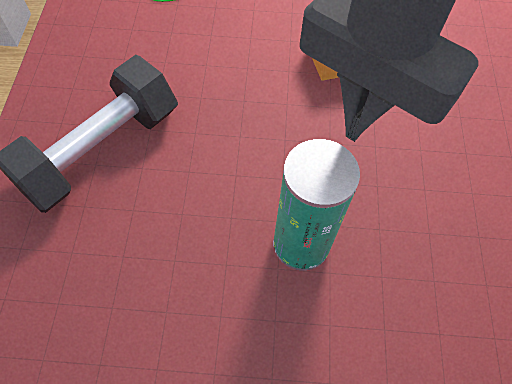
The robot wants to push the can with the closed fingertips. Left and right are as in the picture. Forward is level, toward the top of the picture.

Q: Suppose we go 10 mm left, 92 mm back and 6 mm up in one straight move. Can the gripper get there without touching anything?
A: No.
